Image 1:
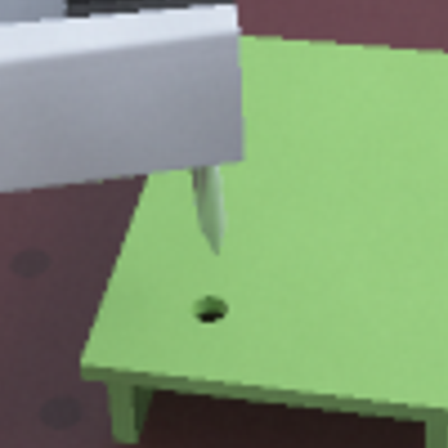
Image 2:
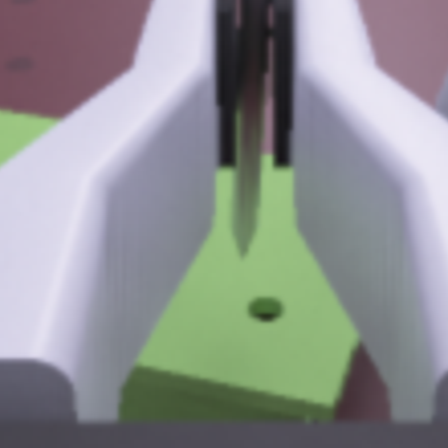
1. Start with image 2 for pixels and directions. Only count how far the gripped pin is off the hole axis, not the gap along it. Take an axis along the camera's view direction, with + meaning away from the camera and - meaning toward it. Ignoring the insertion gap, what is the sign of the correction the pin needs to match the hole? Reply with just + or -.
-
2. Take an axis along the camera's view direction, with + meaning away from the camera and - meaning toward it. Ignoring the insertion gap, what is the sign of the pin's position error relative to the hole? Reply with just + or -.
+
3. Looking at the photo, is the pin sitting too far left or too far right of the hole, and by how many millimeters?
Too far left, 2.8 mm
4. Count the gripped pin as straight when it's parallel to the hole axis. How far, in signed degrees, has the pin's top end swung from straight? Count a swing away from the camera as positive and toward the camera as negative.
-3°
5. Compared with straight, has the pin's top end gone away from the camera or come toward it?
Toward
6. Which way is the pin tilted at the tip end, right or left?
Left
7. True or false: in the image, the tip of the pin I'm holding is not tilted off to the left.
False
